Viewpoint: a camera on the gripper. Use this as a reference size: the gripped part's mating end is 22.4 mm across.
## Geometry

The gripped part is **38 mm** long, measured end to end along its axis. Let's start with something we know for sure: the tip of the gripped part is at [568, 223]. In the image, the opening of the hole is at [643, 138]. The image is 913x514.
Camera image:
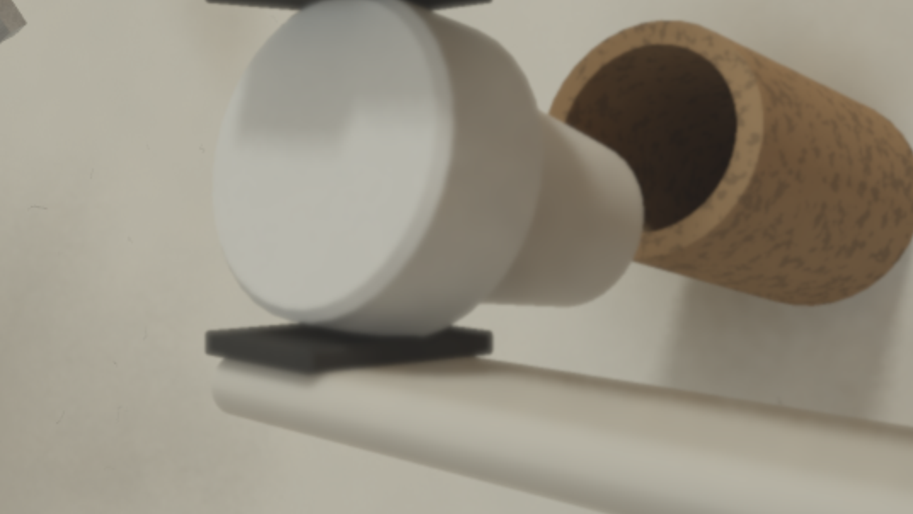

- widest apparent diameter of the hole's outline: 197 px
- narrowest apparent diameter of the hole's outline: 167 px

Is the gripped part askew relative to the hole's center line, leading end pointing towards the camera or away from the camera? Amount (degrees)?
1 degree towards
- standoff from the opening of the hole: 14.9 mm
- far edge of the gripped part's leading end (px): [506, 199]
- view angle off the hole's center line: 35 degrees
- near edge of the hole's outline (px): [730, 163]

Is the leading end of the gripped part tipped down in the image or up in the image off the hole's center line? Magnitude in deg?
0 degrees
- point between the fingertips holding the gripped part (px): [296, 166]
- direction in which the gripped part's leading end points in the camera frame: [0.81, 0.20, 0.56]
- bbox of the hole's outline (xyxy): [560, 43, 737, 233]

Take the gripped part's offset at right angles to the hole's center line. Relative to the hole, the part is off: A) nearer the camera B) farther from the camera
A

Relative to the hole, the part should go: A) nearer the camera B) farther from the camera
B
